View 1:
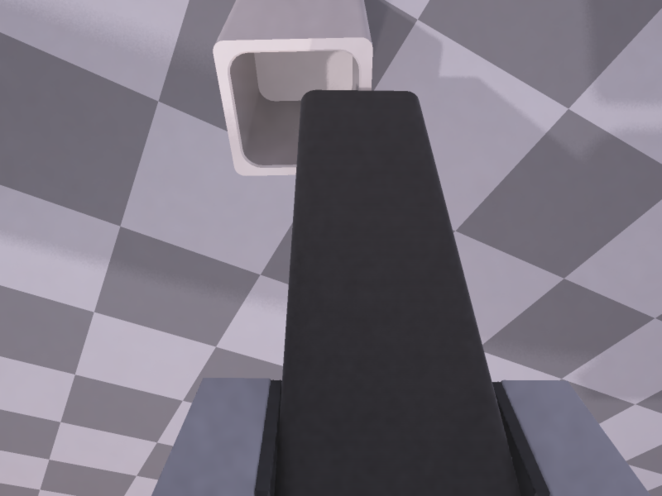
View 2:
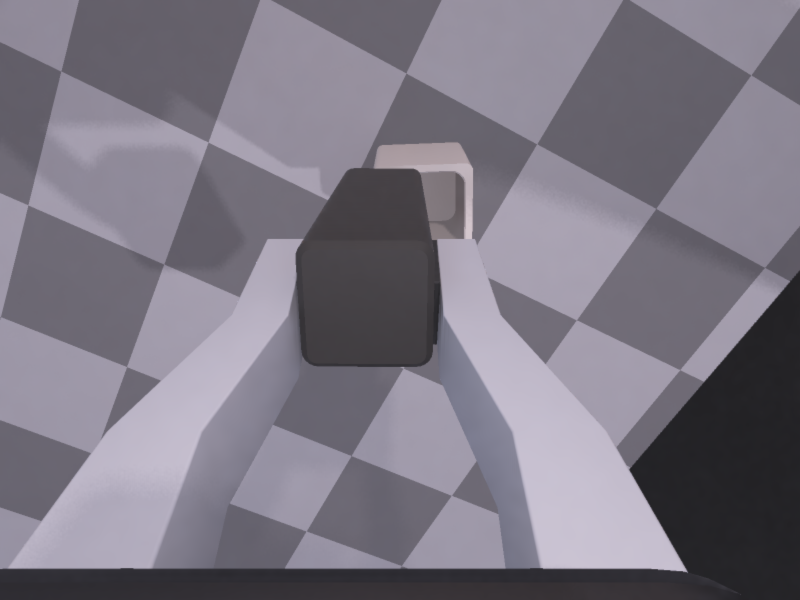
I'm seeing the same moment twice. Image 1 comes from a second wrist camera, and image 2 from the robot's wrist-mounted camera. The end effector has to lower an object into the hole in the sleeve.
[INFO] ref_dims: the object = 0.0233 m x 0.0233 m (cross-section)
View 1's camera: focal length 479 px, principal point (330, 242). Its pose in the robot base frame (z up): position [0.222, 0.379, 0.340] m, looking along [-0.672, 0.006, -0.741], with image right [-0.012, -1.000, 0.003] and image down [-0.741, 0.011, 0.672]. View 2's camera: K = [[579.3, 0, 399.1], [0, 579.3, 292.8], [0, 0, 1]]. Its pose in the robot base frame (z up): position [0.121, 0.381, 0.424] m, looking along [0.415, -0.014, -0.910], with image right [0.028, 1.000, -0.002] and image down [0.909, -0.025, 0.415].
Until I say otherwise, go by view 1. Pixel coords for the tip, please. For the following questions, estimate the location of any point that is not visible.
(357, 138)
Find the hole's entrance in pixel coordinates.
(297, 113)
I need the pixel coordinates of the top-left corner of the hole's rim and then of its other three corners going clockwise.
(226, 53), (359, 50), (357, 164), (245, 166)
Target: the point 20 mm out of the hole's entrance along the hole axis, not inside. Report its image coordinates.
(292, 166)
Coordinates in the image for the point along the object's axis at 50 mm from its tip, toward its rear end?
(373, 344)
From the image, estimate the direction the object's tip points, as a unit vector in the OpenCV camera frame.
[-0.01, -0.72, 0.69]
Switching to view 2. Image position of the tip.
(382, 206)
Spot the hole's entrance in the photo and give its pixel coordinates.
(423, 213)
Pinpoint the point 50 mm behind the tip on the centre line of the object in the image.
(375, 251)
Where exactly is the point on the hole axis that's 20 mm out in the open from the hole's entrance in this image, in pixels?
(426, 234)
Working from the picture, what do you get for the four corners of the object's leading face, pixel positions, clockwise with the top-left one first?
(347, 171), (417, 171), (416, 239), (350, 238)
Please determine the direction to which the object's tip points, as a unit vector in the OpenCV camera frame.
[0.01, -0.35, 0.94]
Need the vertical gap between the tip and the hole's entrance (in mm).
3.5 mm
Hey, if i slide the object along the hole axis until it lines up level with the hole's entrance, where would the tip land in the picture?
(383, 202)
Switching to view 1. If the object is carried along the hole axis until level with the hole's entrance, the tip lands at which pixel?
(356, 129)
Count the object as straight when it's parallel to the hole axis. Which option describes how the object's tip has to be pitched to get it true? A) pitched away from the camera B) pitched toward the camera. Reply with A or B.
A
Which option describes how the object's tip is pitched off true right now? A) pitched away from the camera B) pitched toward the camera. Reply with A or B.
B
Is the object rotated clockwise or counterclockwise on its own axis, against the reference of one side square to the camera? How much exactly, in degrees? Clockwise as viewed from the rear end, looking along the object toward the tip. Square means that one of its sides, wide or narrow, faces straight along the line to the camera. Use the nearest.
clockwise, 7.1°
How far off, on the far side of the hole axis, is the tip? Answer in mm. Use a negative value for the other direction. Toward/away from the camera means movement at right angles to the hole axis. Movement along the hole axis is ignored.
3.7
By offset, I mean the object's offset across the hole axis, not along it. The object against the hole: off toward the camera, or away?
away
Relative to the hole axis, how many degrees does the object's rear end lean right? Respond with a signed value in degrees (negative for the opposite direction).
0.3
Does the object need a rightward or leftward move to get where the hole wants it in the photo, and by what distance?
Leftward, 12.6 mm
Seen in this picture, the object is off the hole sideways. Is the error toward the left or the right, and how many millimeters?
Toward the right, 12.6 mm
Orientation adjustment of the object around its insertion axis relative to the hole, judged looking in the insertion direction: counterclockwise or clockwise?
counterclockwise
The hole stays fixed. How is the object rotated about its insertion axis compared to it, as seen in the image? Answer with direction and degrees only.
clockwise 2.2 degrees
